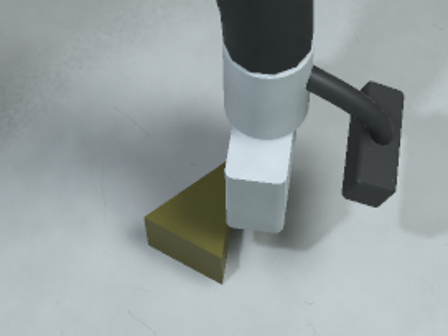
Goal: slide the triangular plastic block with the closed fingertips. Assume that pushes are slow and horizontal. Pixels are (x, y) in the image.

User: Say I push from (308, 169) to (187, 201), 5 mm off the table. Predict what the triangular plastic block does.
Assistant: It slides, and turns counterclockwise by about 55° (seen from above).
